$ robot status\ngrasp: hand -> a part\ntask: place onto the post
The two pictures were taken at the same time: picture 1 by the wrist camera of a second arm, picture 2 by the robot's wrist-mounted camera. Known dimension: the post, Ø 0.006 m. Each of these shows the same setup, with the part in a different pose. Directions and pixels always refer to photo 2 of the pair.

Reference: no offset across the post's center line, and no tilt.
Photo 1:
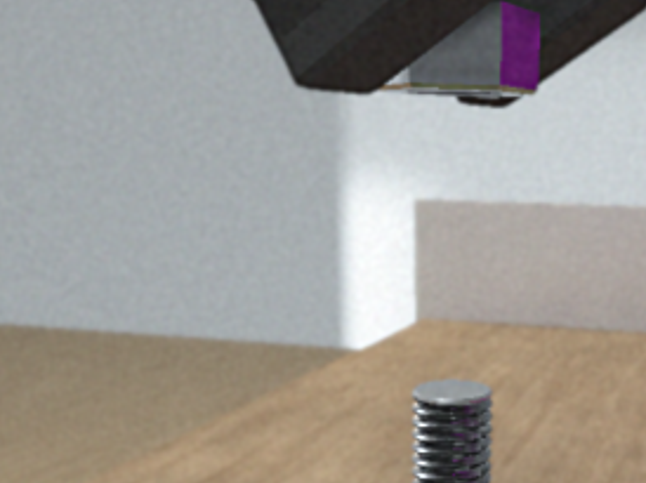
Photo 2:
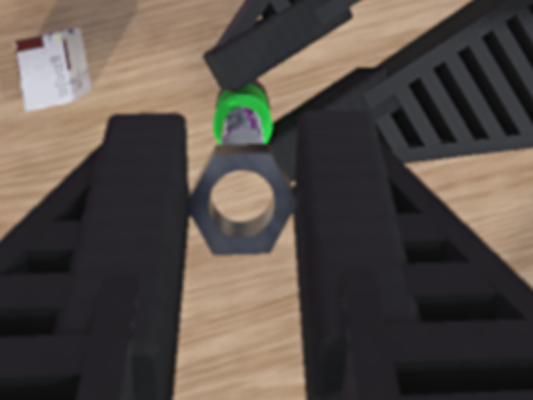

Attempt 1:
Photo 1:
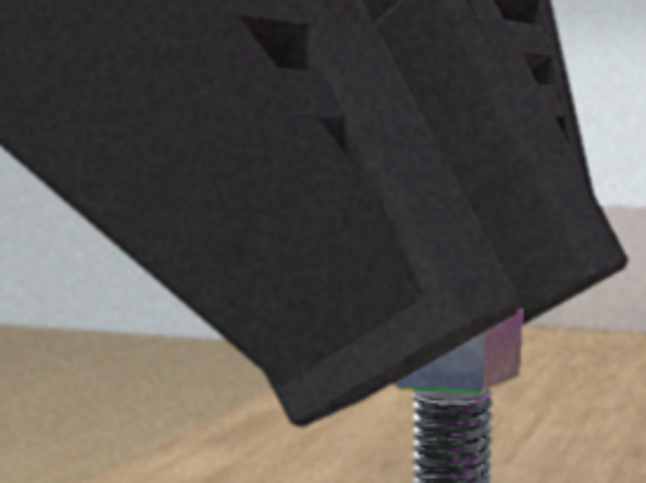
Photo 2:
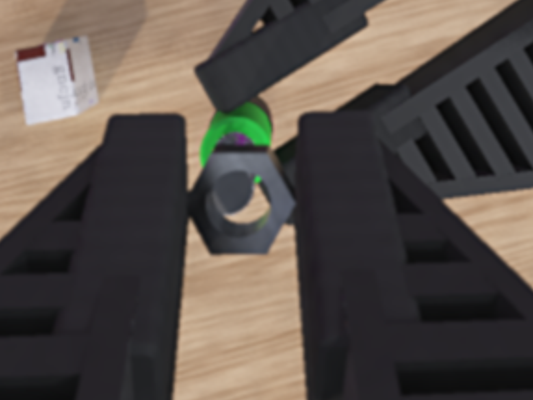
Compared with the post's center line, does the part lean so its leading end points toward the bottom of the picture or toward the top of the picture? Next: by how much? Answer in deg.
1 degree down
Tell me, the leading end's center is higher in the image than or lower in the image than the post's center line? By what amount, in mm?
0.1 mm higher

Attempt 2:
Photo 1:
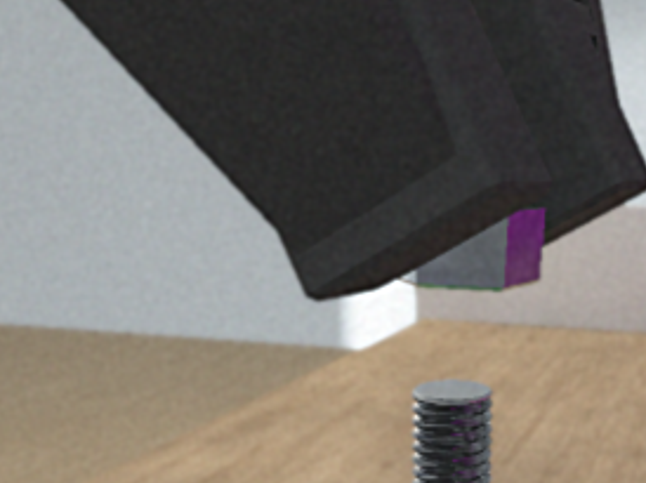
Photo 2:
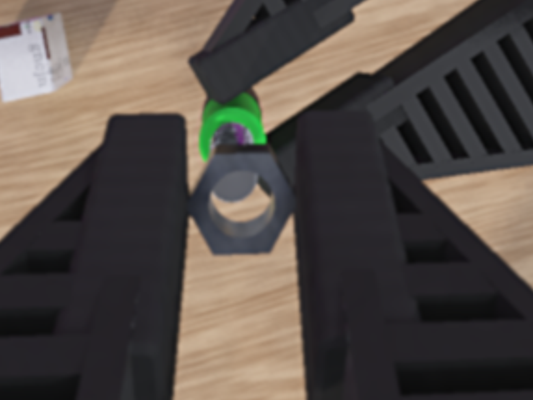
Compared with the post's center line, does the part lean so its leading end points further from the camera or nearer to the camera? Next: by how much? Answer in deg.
2 degrees further
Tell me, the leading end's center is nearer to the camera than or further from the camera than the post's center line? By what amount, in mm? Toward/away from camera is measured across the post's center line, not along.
1.0 mm nearer

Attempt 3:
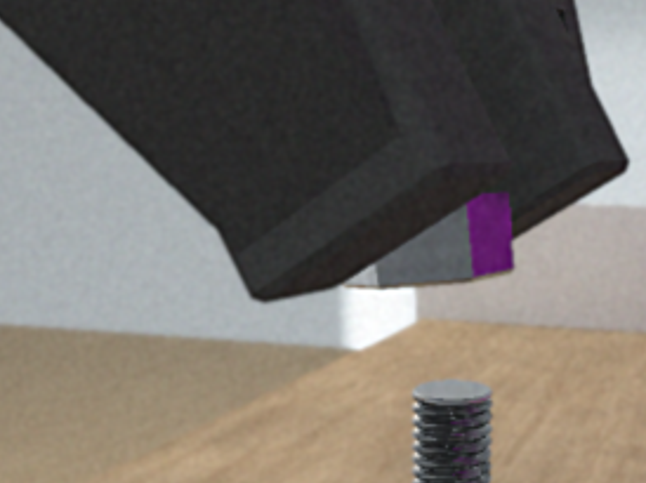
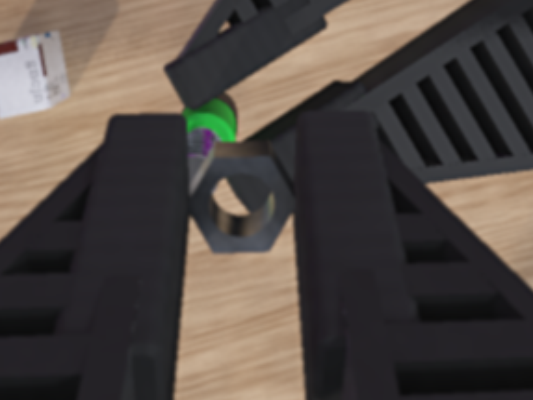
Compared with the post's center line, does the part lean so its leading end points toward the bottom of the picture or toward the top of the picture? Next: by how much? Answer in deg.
7 degrees up
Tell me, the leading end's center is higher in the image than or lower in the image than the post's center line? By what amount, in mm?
1.5 mm higher
